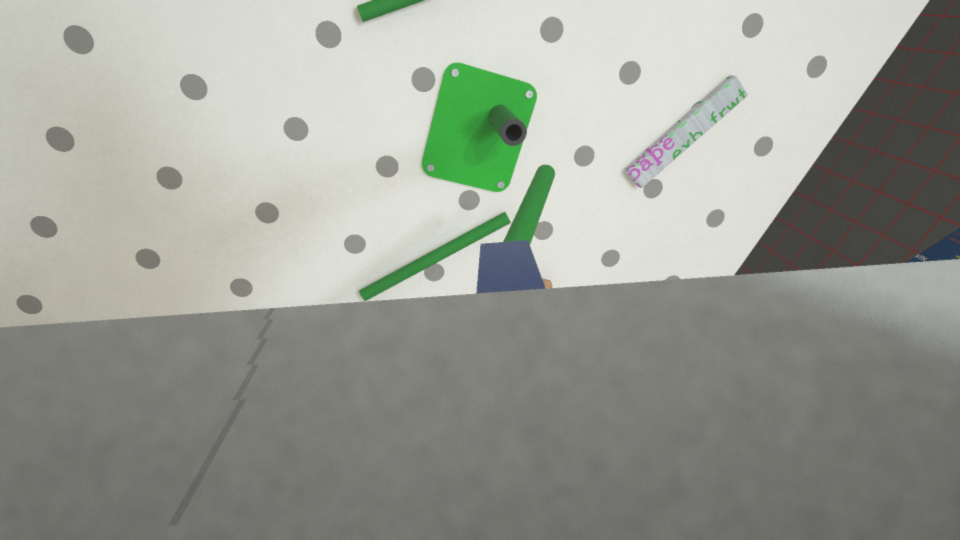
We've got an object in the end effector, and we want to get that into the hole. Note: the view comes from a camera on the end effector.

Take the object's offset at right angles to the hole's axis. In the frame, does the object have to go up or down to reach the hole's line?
It has to go up in the frame.
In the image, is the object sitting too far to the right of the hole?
Yes
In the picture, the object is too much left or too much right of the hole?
Too much right
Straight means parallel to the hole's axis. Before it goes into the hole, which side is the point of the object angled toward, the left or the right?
It's angled toward the right.
